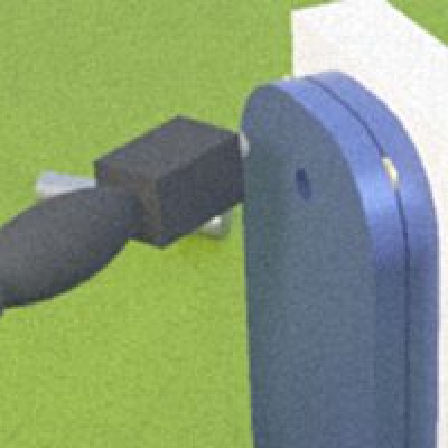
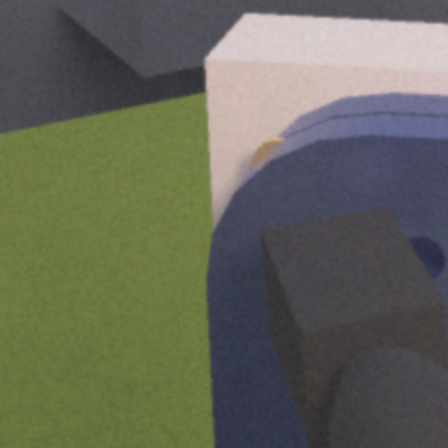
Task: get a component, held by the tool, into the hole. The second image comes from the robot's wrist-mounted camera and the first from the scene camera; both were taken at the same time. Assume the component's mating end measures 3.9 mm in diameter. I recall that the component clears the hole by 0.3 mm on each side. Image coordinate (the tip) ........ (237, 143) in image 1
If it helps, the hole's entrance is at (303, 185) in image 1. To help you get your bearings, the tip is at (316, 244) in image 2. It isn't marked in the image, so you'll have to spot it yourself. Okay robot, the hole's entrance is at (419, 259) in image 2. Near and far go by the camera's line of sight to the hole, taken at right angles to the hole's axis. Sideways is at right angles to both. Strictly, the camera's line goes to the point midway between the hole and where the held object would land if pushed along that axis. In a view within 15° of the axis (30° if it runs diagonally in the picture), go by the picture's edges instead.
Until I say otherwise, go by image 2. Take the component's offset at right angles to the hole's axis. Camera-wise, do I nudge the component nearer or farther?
farther
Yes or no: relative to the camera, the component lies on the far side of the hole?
No
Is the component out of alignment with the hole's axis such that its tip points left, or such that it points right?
Left
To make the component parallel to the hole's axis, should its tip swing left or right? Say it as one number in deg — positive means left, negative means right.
-23
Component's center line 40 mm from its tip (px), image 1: (23, 264)
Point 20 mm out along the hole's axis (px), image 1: (162, 220)
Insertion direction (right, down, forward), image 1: [0.83, -0.29, 0.48]
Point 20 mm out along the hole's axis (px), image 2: (373, 387)
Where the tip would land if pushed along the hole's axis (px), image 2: (332, 213)
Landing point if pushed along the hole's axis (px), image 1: (276, 134)
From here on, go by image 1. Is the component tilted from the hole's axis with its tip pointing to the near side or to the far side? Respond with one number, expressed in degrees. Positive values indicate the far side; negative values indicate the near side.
22
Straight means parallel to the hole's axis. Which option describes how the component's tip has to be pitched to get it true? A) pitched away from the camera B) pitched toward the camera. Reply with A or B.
B
